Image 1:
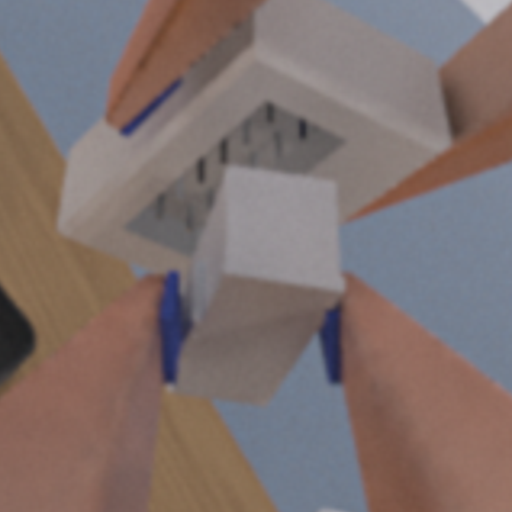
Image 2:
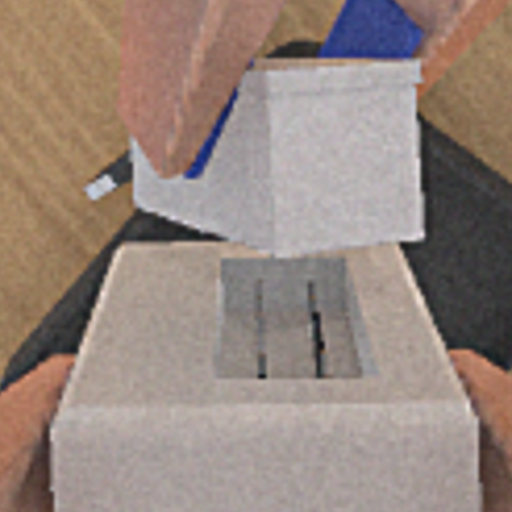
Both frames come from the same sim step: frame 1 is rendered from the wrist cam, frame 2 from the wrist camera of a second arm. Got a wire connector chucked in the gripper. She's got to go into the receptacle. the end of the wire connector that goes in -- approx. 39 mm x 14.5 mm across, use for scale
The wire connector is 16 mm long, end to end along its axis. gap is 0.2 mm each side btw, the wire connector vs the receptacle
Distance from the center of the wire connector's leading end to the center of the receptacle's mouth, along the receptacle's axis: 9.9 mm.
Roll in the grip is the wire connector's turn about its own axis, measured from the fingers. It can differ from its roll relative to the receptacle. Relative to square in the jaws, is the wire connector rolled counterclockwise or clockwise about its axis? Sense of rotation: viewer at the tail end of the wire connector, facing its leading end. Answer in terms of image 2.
Clockwise

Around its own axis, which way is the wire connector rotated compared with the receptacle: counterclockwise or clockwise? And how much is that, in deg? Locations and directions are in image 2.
Counterclockwise, 23°

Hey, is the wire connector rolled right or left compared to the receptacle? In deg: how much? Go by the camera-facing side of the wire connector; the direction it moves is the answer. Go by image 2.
Right, 23°

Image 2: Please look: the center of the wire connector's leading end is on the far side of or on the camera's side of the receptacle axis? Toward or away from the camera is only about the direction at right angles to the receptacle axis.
Camera's side

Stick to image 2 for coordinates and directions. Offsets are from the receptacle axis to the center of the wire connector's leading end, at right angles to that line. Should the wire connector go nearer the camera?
No

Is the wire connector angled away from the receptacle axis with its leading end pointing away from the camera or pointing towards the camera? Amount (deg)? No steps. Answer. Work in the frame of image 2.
Towards, 5°

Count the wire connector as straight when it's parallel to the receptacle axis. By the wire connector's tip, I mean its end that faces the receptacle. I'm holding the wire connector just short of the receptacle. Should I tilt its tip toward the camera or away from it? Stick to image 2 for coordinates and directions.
Away from the camera.
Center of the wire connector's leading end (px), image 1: [249, 241]
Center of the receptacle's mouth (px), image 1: [227, 187]
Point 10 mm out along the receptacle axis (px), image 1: [227, 242]
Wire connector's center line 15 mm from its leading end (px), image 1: [247, 339]
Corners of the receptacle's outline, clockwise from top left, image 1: [121, 228], [265, 100], [348, 141], [195, 260]
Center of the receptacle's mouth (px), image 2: [288, 309]
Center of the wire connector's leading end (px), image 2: [262, 221]
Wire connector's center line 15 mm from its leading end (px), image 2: [253, 75]
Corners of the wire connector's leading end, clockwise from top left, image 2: [134, 207], [251, 194], [424, 240], [277, 259]
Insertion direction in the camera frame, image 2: [0.03, 1.00, 0.09]
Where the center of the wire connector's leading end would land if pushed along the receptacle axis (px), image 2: [264, 316]
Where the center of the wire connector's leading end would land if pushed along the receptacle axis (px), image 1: [249, 186]

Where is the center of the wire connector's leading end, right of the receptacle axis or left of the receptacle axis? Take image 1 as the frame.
Right
